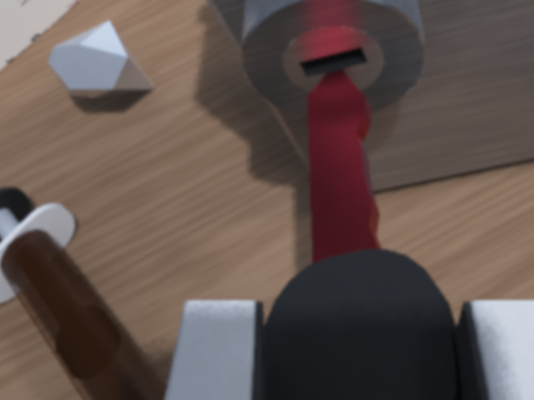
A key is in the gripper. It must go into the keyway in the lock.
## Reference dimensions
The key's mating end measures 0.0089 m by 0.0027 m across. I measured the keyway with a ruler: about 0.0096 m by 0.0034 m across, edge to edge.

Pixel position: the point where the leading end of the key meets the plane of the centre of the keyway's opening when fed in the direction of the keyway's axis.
(337, 73)
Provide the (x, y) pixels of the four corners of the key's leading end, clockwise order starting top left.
(325, 74), (342, 69), (349, 80), (332, 84)
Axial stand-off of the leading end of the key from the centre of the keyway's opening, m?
0.0007 m
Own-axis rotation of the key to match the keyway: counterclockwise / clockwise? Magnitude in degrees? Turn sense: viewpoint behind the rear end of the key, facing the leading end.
Clockwise, 3°
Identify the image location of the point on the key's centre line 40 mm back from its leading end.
(360, 383)
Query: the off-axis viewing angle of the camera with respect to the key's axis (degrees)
52°
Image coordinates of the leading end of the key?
(337, 77)
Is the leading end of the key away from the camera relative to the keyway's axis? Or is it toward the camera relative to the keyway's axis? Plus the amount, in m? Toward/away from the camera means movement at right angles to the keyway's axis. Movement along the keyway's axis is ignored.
Away, 0.0025 m
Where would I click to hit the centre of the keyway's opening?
(333, 62)
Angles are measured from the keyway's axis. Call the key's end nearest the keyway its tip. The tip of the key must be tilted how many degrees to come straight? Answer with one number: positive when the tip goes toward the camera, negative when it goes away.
-3°
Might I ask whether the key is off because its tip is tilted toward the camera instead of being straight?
Yes
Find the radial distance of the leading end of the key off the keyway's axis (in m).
0.0025 m
